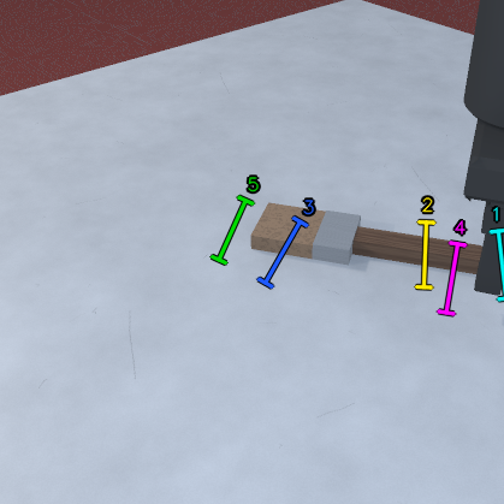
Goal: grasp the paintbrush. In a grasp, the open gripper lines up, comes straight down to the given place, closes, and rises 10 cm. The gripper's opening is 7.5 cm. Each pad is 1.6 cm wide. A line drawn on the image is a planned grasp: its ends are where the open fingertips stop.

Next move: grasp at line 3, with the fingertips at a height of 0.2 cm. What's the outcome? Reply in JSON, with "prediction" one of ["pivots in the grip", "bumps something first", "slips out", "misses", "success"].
{"prediction": "bumps something first"}
